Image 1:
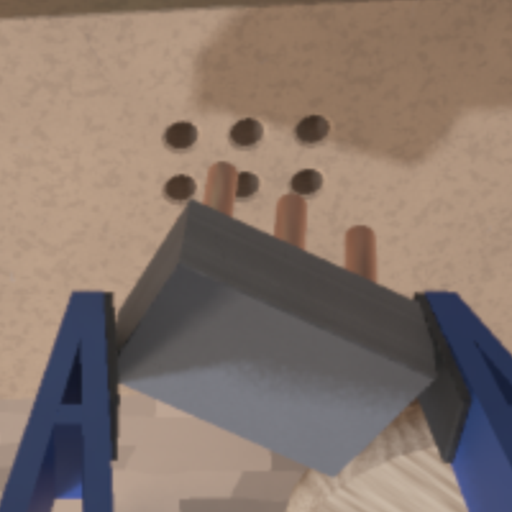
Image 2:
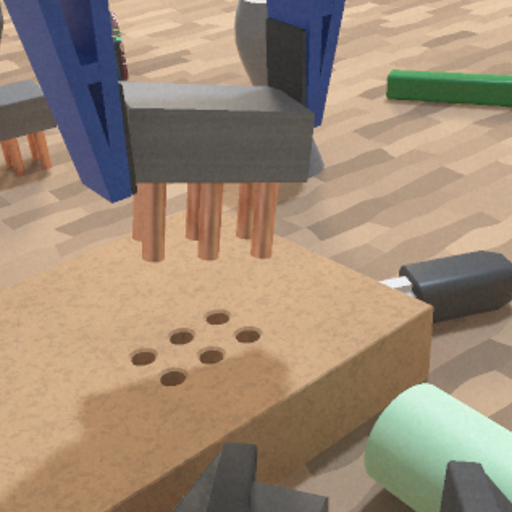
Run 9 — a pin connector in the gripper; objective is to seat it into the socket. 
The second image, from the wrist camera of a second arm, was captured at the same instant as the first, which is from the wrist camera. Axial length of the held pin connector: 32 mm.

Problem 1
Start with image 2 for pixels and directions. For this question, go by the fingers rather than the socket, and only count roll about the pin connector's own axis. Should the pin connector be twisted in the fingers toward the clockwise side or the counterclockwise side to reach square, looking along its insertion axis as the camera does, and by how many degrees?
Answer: the counterclockwise side, 22.0 degrees
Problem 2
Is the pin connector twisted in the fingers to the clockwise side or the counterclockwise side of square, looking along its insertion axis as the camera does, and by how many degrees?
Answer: the clockwise side, 22.0 degrees
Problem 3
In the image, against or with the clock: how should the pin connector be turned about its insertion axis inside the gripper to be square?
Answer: against the clock
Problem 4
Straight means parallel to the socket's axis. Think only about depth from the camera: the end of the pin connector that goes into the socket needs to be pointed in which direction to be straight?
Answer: Away from the camera
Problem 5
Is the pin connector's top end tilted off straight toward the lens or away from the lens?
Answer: Away from the lens, 6.8 degrees.
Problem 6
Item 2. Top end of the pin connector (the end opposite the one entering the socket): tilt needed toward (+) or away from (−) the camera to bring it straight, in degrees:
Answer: 6.8°
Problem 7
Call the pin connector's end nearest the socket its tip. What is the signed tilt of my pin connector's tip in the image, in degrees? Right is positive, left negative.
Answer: -9.6°
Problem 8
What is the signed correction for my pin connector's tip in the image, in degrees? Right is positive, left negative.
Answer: 9.6°
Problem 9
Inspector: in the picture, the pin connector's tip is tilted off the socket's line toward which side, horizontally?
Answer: Left
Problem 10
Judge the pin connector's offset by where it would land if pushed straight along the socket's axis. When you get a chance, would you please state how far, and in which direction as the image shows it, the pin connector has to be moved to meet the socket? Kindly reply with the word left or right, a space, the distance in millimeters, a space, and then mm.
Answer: left 4.4 mm
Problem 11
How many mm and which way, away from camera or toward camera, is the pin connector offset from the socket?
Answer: 5.8 mm toward the camera.
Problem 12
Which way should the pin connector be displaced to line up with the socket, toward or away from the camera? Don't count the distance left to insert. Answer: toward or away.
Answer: away
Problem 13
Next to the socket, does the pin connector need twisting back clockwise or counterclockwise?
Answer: counterclockwise
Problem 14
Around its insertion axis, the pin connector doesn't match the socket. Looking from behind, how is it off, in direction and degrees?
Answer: Clockwise by 25.1°
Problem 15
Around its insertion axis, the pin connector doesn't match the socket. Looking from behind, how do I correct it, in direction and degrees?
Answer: Counter-clockwise by 25.1°
